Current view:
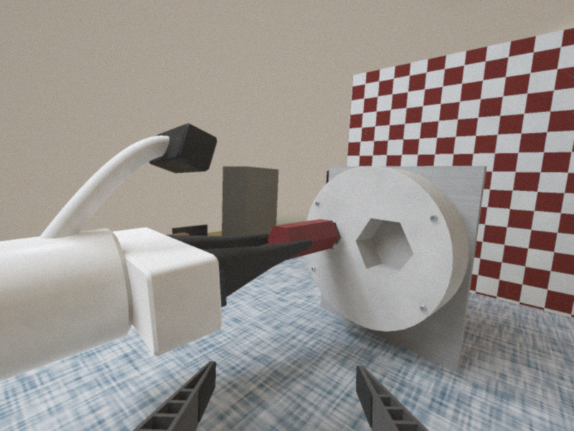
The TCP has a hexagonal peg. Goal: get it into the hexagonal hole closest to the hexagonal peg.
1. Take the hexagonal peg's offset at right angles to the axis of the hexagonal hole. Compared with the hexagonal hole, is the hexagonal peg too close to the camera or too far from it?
Too close
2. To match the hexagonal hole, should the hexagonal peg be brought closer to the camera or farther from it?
Farther
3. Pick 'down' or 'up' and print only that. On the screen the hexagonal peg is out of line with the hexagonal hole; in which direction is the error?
up
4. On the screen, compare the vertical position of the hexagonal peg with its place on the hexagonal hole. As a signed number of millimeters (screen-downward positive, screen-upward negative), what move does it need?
+2.1 mm
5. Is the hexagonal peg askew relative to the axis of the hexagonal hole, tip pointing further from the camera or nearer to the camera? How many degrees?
further, 1°
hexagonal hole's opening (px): [328, 234]
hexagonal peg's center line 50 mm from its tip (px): [296, 239]
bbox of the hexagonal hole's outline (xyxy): [317, 220, 340, 249]
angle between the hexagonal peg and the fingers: 3°
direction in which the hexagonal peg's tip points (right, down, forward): [0.72, -0.08, 0.69]
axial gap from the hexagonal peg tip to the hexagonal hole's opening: 8.6 mm
